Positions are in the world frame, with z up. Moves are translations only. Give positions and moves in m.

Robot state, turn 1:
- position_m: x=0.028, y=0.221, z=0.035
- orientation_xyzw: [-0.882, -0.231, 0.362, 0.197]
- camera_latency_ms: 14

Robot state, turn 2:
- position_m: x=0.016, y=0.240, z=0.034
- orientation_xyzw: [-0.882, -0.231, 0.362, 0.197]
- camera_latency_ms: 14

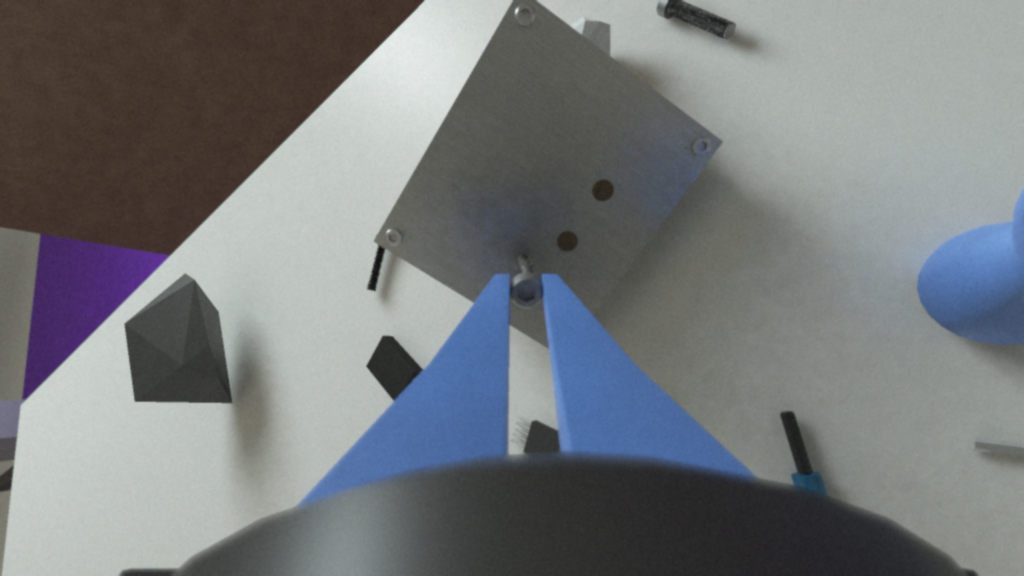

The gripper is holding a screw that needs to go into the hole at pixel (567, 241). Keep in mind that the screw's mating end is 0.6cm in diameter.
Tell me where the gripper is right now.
x=0.016, y=0.240, z=0.034
